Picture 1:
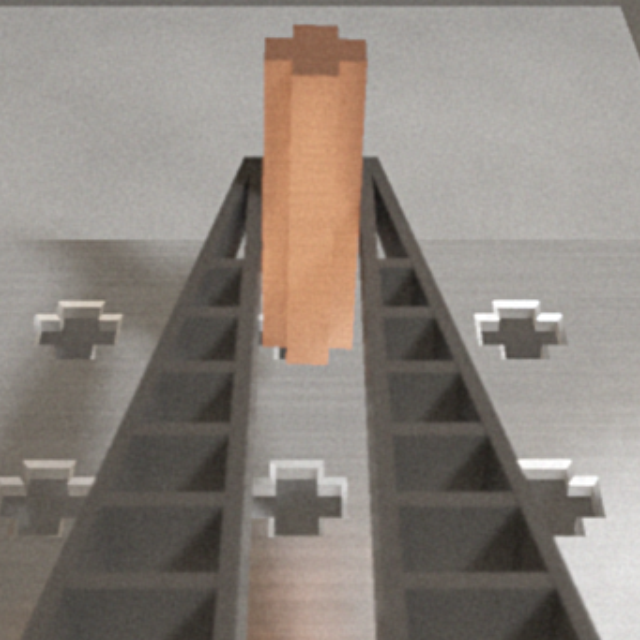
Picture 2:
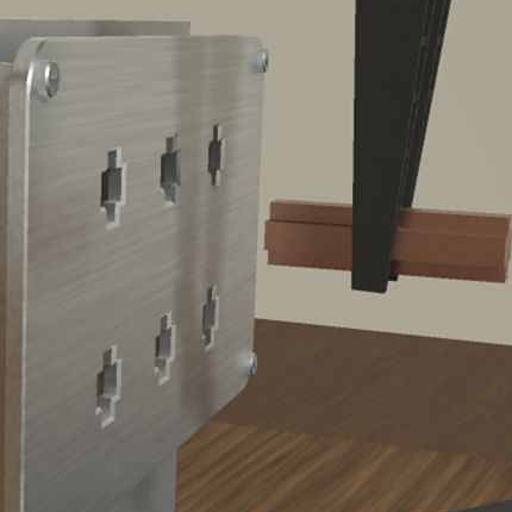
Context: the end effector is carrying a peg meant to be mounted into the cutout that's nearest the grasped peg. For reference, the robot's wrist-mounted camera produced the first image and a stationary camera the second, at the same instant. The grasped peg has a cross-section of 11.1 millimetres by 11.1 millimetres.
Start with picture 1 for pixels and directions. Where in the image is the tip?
(307, 334)
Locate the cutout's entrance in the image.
(296, 497)
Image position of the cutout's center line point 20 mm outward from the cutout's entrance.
(295, 383)
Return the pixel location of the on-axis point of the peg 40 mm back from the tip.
(315, 57)
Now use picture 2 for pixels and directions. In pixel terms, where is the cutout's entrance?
(170, 170)
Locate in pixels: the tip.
(272, 231)
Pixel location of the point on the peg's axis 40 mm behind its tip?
(502, 248)
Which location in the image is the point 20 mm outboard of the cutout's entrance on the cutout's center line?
(279, 176)
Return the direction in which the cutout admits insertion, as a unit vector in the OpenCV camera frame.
[-0.96, -0.08, 0.28]
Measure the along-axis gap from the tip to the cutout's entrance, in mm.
19.4 mm
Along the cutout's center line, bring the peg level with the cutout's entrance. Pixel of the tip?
(167, 224)
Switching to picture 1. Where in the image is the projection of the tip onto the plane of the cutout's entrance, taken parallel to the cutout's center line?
(307, 443)
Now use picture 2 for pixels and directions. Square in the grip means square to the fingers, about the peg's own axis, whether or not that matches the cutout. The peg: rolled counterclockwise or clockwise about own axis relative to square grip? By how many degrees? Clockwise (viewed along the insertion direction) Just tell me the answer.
0 deg
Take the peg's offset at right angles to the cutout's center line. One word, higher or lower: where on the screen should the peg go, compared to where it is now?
higher
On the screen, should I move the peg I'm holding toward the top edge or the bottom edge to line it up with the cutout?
top
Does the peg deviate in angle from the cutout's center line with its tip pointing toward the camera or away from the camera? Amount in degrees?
Away, 1 deg
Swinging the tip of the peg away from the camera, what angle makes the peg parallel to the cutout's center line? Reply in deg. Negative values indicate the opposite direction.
-1
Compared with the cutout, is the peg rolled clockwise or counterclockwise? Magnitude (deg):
0 deg
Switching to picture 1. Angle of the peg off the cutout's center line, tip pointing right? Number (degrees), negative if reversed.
-1
